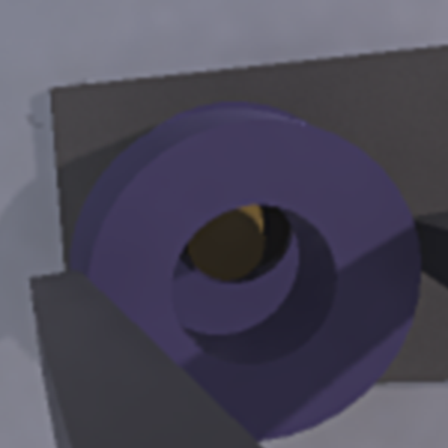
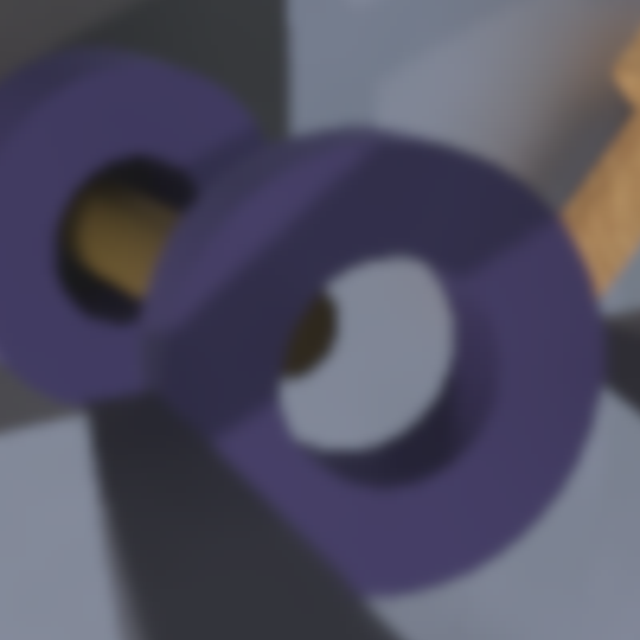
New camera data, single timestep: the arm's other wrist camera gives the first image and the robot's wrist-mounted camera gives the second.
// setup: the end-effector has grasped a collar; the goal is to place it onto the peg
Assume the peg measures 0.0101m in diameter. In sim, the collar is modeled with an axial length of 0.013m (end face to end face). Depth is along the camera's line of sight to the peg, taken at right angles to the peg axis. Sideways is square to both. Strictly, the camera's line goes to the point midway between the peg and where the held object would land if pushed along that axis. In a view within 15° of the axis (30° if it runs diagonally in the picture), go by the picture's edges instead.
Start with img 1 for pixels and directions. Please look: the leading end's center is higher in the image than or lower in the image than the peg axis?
Lower
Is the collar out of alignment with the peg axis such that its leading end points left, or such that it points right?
Left
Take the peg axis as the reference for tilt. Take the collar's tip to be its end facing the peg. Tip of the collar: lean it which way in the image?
Right
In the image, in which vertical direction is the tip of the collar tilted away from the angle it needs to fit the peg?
Up
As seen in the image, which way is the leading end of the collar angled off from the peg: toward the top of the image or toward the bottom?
top
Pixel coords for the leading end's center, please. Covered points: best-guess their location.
(222, 261)
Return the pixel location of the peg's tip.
(225, 244)
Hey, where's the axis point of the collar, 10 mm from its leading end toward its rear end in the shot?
(246, 280)
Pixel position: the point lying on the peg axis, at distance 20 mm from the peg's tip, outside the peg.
(221, 259)
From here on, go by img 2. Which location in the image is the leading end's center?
(350, 344)
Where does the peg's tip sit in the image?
(297, 331)
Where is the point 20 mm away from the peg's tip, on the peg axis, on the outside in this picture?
(419, 400)
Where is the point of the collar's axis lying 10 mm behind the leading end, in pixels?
(383, 368)
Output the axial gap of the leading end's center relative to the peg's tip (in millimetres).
8.8
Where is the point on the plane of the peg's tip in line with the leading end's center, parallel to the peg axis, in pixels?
(300, 316)
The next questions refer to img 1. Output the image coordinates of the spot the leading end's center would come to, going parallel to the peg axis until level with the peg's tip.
(223, 254)
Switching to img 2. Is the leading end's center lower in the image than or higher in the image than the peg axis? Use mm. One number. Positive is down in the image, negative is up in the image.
-1.4
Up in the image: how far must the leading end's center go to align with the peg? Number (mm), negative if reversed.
-1.4
